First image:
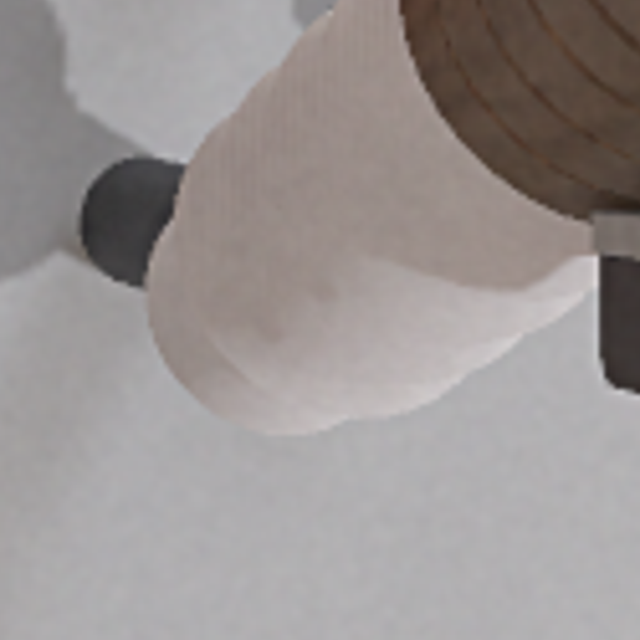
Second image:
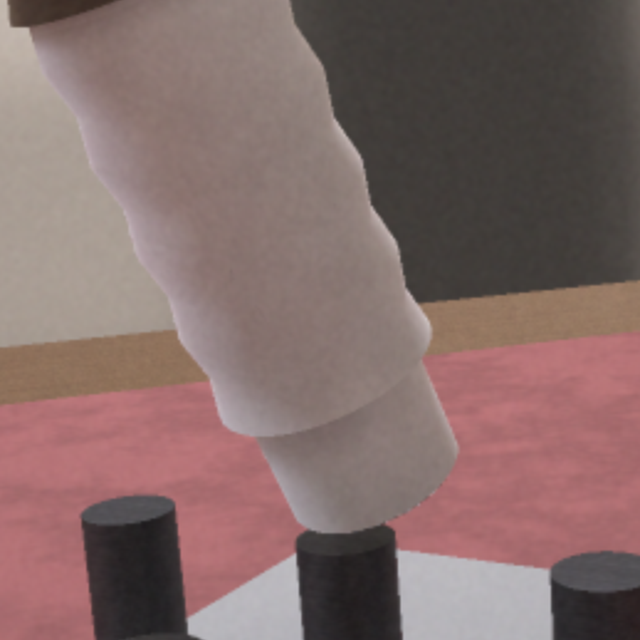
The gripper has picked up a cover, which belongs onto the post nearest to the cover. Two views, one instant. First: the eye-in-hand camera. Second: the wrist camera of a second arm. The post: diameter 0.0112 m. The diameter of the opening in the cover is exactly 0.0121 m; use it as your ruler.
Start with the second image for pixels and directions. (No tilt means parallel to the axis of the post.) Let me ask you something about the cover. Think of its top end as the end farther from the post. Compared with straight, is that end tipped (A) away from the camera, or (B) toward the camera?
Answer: B
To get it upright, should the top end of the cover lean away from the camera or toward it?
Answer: away
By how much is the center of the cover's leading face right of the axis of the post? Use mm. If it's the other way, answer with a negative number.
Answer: 4
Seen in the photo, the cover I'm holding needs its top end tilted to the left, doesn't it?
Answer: No
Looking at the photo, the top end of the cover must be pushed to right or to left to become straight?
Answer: right
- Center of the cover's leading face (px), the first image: (270, 307)
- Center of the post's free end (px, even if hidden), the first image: (260, 253)
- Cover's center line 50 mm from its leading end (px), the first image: (547, 72)
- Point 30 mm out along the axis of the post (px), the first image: (435, 299)
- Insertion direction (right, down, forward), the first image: [-0.23, 0.00, 0.97]
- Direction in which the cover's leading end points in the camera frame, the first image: [-0.18, 0.39, 0.90]
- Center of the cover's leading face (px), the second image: (375, 477)
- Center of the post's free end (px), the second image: (345, 537)
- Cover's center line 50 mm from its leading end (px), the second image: (181, 58)
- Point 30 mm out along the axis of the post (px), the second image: (325, 269)
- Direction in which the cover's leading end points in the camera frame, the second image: [0.33, 0.83, 0.45]
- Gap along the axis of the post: 7 mm
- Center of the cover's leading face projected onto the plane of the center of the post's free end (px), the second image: (379, 534)
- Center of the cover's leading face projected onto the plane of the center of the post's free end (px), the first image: (237, 297)
